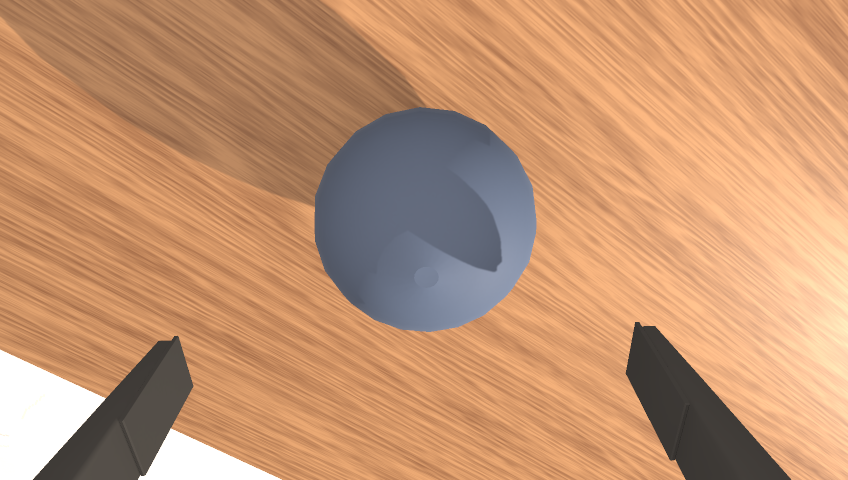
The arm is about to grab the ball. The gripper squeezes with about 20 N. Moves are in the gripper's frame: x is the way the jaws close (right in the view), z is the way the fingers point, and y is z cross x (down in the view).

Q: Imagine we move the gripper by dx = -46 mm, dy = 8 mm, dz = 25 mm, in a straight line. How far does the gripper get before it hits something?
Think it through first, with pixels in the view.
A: Path of the gripper's tip: [407, 354] to [228, 322]
Height above the table: 65 mm to 41 mm
After 34 mm, a finger hits the ball at [479, 305].
Answer: About 34 mm

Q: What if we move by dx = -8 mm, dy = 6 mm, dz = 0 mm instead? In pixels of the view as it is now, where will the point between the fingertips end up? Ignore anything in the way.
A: [371, 379]

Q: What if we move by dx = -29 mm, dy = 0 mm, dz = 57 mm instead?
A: [314, 234]
